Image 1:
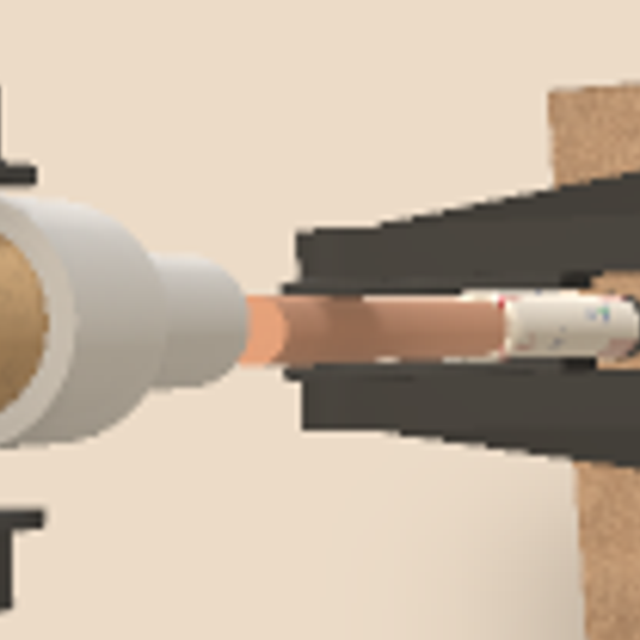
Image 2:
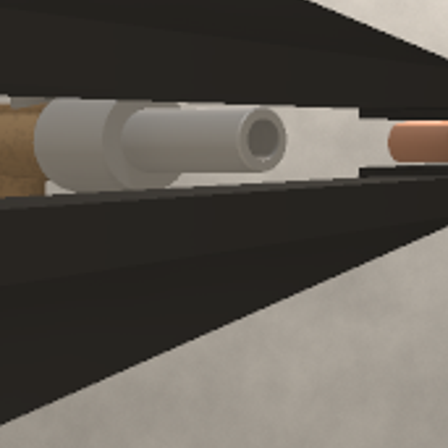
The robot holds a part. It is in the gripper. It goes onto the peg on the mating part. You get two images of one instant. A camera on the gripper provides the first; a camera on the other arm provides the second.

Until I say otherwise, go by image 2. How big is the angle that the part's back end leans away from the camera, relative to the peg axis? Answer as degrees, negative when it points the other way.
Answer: 0
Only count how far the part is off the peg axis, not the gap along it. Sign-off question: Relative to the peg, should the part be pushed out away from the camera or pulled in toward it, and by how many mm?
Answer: Out away from the camera, 4.1 mm
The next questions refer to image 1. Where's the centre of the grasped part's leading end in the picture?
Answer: [189, 321]
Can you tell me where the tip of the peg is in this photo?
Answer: [251, 331]
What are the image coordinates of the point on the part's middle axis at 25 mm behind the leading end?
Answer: [40, 322]
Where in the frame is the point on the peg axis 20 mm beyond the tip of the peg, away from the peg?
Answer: [155, 332]
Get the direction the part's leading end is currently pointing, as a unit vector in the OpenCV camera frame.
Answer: [0.19, -0.02, 0.98]
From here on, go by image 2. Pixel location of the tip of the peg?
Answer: [401, 142]
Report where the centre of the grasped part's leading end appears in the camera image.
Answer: [263, 139]
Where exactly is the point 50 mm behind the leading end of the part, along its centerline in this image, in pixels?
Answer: [23, 142]
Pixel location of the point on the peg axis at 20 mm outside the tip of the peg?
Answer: [295, 143]
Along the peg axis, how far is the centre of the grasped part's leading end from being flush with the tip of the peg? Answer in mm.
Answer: 22.5 mm
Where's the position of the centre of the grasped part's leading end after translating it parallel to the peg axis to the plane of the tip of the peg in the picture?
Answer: [384, 138]
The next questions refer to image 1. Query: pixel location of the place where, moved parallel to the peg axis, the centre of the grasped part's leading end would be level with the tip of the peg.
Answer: [295, 321]
